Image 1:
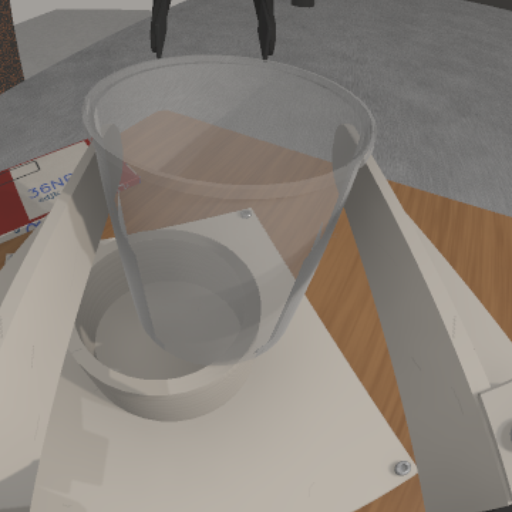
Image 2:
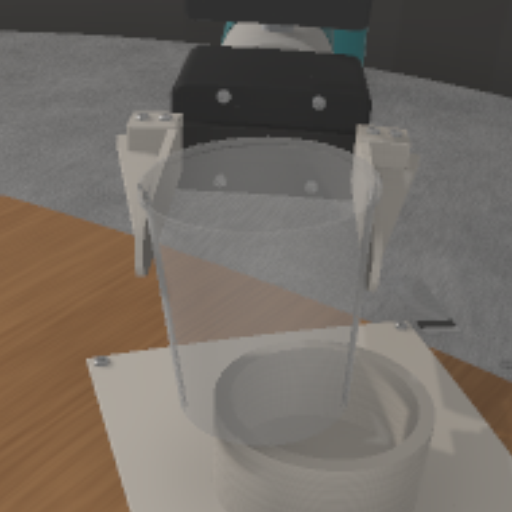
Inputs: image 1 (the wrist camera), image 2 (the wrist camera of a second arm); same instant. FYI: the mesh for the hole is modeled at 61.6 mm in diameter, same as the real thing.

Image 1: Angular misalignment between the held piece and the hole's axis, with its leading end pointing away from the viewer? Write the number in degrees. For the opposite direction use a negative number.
-1
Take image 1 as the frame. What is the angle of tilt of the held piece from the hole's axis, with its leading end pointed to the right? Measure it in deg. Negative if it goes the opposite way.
-4
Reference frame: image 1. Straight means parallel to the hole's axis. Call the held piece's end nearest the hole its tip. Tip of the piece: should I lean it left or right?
Right.
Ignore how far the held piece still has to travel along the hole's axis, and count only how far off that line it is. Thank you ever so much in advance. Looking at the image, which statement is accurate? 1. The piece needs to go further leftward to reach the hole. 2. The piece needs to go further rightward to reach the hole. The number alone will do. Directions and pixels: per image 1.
1
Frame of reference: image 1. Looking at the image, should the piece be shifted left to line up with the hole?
Yes
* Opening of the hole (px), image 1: [157, 300]
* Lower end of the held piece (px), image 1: [214, 296]
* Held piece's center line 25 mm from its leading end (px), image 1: [218, 249]
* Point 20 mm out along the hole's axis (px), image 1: [149, 266]
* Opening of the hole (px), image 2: [325, 399]
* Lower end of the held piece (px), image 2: [264, 391]
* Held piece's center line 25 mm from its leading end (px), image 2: [262, 326]
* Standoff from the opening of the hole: 2 mm
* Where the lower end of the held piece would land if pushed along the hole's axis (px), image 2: [263, 396]
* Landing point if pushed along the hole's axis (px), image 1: [214, 300]
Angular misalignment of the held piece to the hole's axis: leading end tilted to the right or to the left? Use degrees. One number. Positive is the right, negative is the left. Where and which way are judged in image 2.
+4
